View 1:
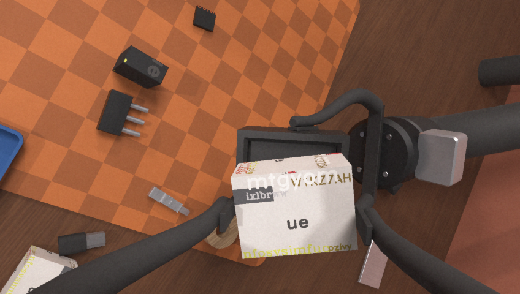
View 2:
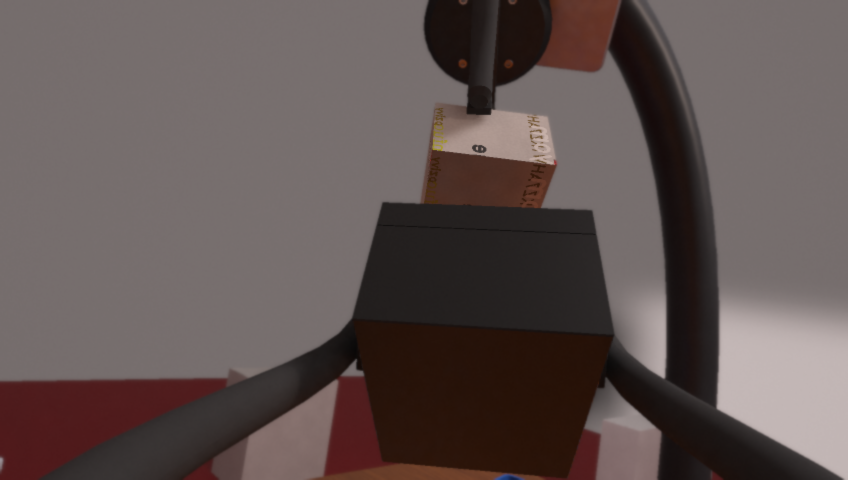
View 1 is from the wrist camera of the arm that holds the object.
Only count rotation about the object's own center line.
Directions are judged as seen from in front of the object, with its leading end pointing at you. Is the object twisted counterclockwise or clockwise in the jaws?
Clockwise
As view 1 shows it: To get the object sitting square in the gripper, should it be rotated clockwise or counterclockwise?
Clockwise
